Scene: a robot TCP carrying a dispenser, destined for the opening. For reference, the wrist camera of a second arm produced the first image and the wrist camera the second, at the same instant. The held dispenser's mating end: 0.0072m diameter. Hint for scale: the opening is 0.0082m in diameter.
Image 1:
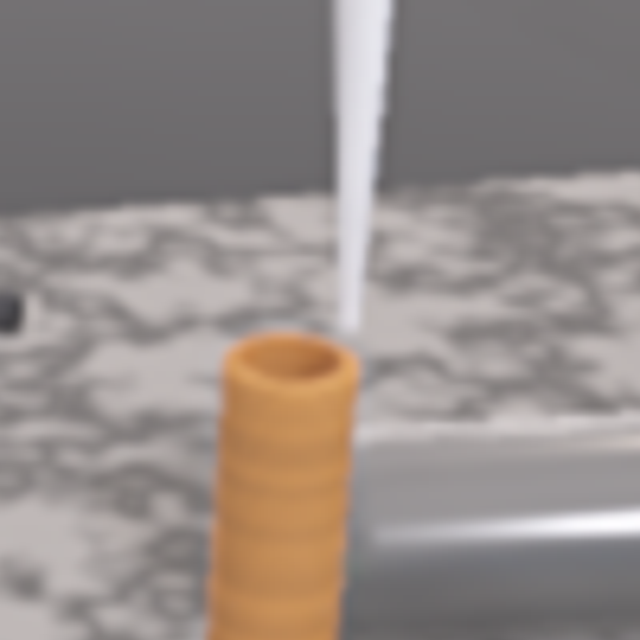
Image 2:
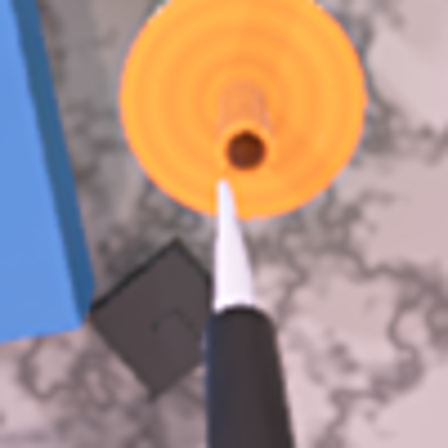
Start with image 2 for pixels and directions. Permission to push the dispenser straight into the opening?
Not yet. Swing the dispenser's rear end 2° left and 9° up in the image, pivoting on its leading end. Shift the dispenser 4.2 mm right and 6.4 mm up in the image. Then guide it straight in.
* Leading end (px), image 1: [348, 328]
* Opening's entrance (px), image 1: [291, 359]
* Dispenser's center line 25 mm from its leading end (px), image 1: [362, 24]
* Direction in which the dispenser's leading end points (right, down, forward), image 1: [0.01, 0.95, 0.33]
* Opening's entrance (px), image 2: [246, 152]
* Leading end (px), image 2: [224, 185]
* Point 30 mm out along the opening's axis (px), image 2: [250, 191]
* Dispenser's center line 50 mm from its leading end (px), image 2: [238, 318]
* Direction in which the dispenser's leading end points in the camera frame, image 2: [0.06, -0.24, 0.97]
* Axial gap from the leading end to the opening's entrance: 0.3 mm
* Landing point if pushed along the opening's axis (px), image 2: [224, 184]
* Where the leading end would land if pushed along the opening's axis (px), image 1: [348, 331]
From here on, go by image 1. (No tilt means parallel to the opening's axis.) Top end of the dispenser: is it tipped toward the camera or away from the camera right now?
away
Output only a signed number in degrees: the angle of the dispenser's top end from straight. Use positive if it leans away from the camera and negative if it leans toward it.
9
